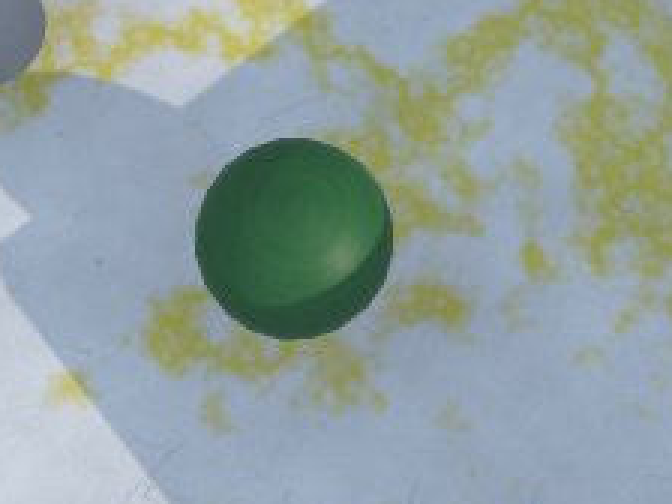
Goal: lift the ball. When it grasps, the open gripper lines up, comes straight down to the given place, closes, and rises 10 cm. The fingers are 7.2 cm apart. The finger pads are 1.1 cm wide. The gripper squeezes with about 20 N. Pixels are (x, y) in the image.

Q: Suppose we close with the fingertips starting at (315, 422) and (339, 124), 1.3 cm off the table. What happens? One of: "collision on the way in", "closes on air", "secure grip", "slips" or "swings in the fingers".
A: secure grip
